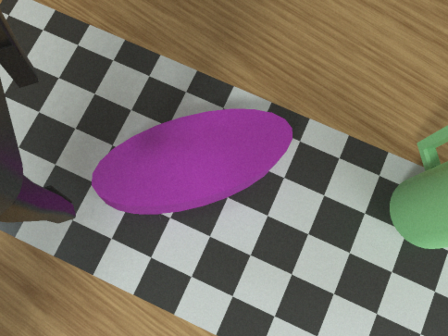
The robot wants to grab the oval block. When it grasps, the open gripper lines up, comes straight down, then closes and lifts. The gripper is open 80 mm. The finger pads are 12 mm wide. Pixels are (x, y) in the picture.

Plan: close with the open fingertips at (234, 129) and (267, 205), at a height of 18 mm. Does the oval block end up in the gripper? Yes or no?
No
